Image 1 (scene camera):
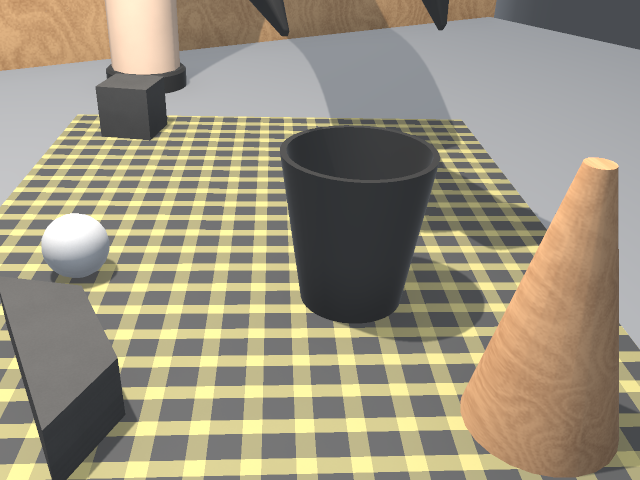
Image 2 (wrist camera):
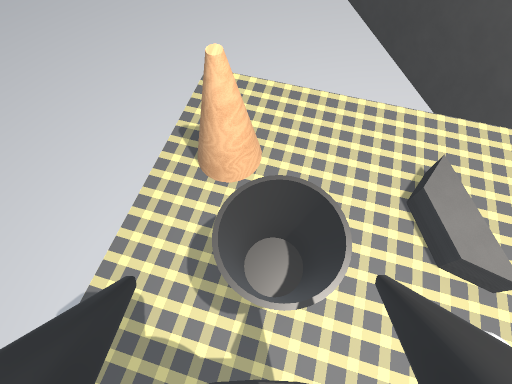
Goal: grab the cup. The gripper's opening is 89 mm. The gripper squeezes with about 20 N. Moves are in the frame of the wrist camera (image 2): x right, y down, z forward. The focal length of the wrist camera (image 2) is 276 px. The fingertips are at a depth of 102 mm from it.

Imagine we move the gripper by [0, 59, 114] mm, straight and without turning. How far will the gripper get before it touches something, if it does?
All the way

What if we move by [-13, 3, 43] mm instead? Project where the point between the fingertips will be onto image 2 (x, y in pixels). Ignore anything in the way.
[230, 259]

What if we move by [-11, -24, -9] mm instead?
[223, 218]

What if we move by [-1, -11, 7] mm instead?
[254, 248]

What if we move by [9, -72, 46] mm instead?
[272, 118]
